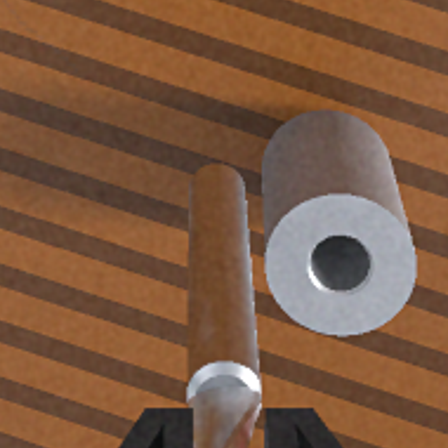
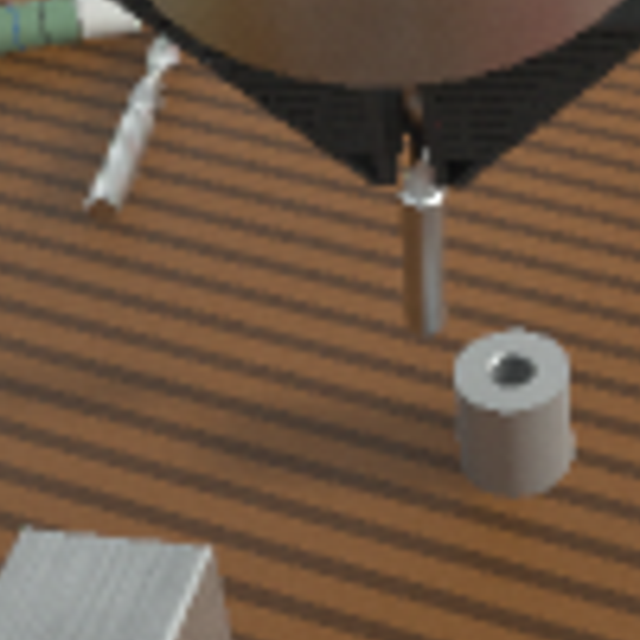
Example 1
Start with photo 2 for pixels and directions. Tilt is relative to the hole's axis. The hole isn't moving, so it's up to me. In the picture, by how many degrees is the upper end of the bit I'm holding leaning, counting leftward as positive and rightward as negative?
-2°
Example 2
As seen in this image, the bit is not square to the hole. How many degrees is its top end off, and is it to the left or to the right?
2 degrees, to the right
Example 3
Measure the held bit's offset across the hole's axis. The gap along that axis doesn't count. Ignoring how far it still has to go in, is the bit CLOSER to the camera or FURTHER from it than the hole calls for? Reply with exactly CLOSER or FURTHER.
FURTHER
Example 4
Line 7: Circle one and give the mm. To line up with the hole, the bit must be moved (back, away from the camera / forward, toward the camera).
Forward, toward the camera, 13 mm
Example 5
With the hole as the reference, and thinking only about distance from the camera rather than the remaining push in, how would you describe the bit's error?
Further from the camera than the target
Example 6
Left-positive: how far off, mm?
13 mm
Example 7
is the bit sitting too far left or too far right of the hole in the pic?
too far left
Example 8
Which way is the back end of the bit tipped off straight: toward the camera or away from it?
The back end is tipped toward the camera.
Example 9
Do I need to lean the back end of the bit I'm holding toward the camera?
No.
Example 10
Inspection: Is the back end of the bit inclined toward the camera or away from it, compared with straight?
The back end is inclined 4° toward the camera.
